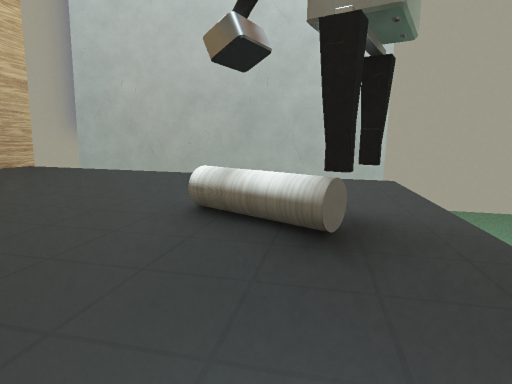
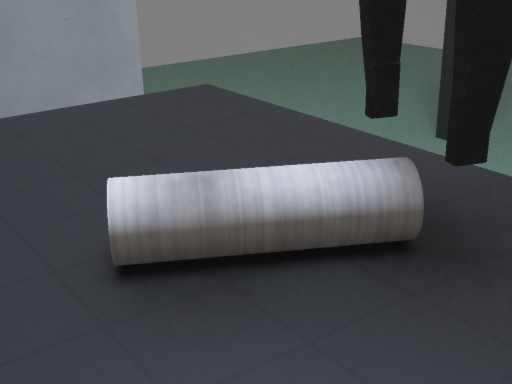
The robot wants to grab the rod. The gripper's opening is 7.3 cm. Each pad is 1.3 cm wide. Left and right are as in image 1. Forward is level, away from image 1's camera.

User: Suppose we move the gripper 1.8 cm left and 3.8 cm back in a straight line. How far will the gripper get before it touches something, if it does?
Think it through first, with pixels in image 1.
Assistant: Path of the gripper's tip: (356, 167) to (345, 172)
Height above the table: 4.7 cm to 4.7 cm
Nothing is in the way.
Answer: All the way
